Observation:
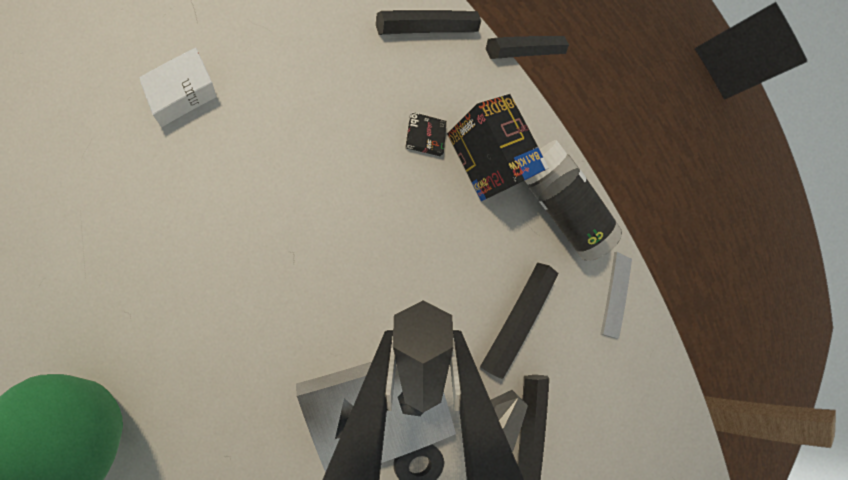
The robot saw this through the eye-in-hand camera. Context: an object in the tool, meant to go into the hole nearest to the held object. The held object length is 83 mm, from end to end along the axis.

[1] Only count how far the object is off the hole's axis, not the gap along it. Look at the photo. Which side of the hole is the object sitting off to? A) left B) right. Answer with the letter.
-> A
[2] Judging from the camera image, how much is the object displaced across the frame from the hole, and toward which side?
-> 4.1 mm toward the left
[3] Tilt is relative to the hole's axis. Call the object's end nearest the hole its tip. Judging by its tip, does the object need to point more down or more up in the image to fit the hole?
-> up
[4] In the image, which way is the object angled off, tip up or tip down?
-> Tip down
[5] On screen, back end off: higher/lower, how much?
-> Higher, 27°
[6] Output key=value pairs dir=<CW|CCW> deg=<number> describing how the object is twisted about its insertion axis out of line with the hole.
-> dir=CW deg=21
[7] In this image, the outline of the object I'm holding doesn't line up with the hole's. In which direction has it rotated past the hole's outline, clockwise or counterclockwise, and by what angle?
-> Clockwise, 21°.
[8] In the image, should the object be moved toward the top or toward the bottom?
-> Bottom
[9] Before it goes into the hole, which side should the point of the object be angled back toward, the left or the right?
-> It should be angled back toward the left.
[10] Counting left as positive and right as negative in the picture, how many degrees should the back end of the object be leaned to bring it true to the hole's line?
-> -17°
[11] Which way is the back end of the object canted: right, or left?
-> It's canted left.
